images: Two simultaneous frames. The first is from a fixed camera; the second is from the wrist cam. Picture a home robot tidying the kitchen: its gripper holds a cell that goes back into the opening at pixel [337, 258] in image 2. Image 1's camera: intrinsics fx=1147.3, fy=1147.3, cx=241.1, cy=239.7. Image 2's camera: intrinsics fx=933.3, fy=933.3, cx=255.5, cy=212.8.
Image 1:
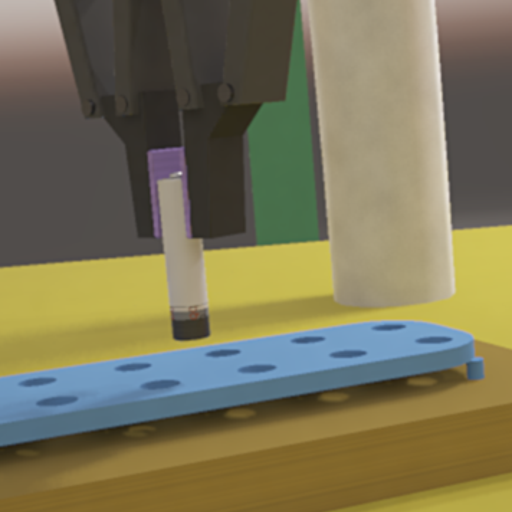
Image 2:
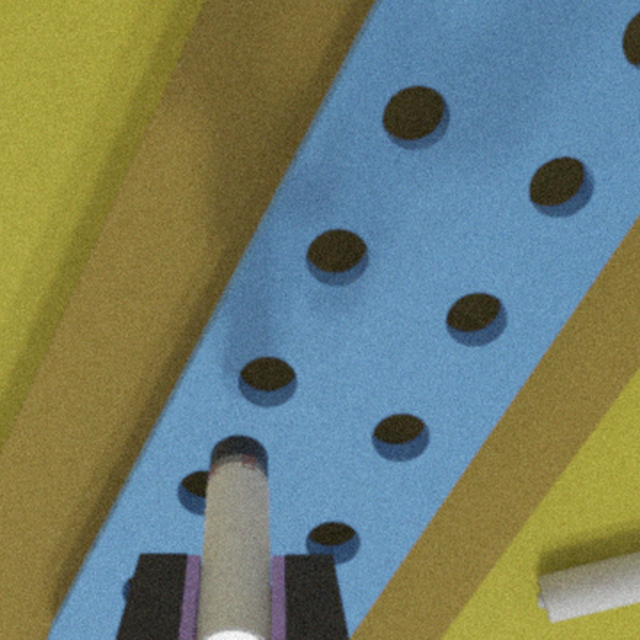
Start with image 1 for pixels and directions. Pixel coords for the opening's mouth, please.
[57, 401]

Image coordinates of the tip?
[191, 337]

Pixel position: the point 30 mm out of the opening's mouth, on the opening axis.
[46, 288]

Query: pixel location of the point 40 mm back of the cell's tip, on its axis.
[178, 192]

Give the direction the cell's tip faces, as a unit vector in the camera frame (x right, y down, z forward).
[0.09, 0.99, 0.09]

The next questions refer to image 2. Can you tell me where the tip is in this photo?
[239, 457]

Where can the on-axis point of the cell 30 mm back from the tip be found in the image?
[235, 581]

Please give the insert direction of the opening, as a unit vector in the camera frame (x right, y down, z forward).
[0.01, -0.37, 0.93]

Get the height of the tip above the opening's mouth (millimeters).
12 mm

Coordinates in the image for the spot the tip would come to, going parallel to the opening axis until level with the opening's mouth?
[240, 420]

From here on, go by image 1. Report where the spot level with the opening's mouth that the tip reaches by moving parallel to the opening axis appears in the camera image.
[195, 379]

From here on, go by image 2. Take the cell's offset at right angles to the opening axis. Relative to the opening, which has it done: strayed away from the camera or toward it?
away

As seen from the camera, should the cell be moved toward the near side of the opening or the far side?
near

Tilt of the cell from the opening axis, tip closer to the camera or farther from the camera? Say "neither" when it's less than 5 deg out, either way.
neither

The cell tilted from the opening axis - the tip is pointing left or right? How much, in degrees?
0 deg

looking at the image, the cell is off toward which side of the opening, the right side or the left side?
the left side

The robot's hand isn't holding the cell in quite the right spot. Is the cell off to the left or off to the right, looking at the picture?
It's off to the left.
